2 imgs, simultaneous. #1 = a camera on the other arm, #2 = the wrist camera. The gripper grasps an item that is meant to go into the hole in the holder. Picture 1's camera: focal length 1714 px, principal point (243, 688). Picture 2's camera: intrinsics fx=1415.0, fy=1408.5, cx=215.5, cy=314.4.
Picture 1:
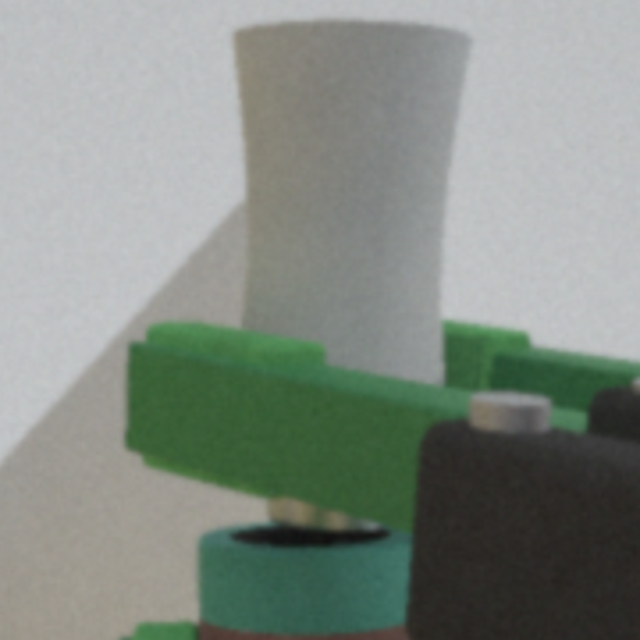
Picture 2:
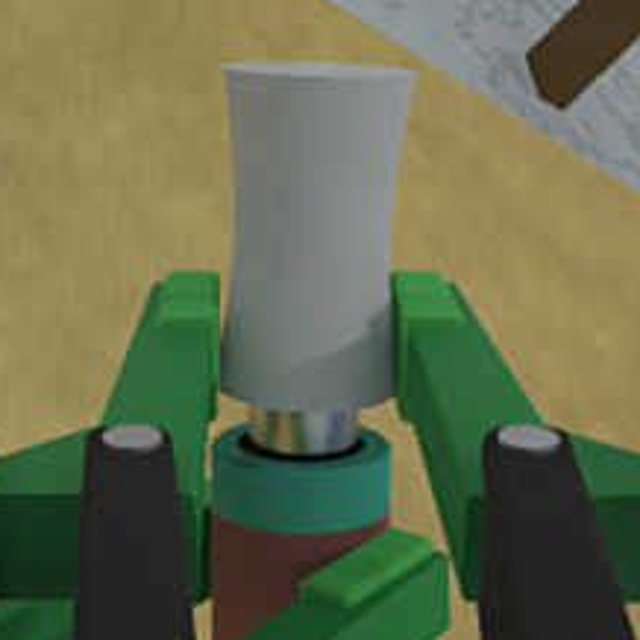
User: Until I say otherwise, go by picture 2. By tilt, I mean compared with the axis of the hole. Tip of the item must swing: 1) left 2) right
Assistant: 2

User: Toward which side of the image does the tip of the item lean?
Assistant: Left

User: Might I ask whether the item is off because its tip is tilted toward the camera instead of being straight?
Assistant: No

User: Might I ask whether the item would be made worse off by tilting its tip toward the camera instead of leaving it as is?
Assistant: No

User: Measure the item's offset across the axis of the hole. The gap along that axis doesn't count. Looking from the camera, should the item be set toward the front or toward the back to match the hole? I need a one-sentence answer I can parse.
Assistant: It should be set toward the back.

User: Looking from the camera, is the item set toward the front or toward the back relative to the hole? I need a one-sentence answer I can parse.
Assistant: It is set toward the front.
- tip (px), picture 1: (334, 520)
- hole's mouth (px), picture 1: (310, 534)
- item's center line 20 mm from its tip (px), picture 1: (342, 288)
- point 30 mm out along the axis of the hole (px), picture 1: (305, 187)
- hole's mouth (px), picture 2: (300, 442)
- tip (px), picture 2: (302, 437)
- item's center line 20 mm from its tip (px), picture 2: (310, 260)
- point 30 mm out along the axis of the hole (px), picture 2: (303, 177)
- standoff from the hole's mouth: 1.6 mm
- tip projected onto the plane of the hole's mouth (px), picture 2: (302, 450)
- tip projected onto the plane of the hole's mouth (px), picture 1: (334, 538)
